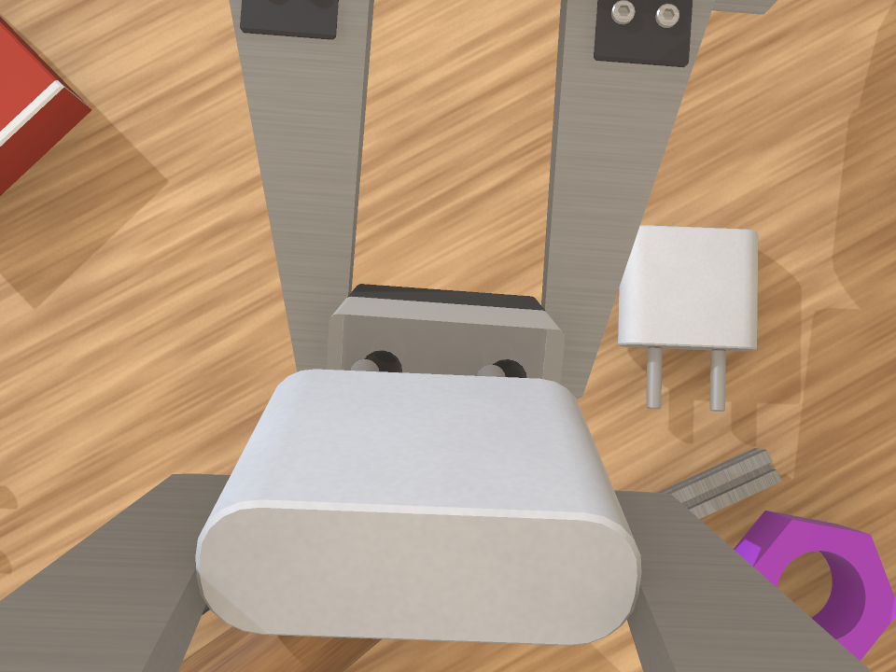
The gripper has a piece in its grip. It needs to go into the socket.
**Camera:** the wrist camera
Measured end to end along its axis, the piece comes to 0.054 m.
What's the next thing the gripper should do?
Tilt the piece's back end 7° up in the image, pivoting on its leading end. Move the piece 0.0024 m right. Then guide it straight in.
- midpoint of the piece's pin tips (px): (428, 374)
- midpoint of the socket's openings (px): (443, 375)
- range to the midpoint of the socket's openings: 12.9 cm
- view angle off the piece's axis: 20°
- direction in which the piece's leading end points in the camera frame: [-0.01, -0.30, 0.95]
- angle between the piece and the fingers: 0°
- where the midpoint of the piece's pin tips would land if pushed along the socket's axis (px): (428, 373)
